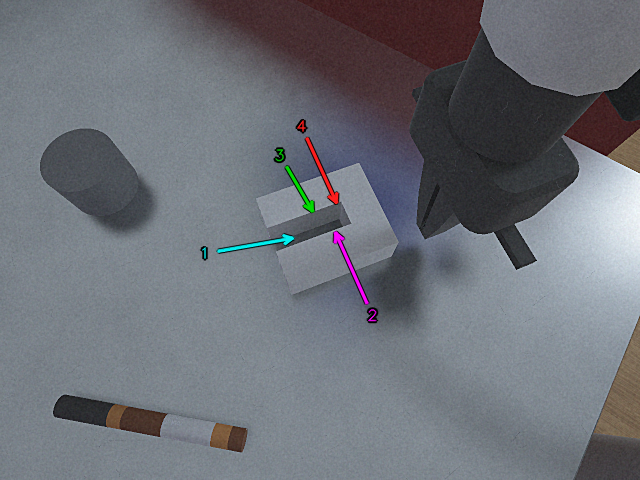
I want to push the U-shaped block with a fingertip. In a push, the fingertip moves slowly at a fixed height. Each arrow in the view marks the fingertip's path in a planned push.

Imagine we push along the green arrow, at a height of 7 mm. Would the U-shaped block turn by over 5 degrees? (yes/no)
no
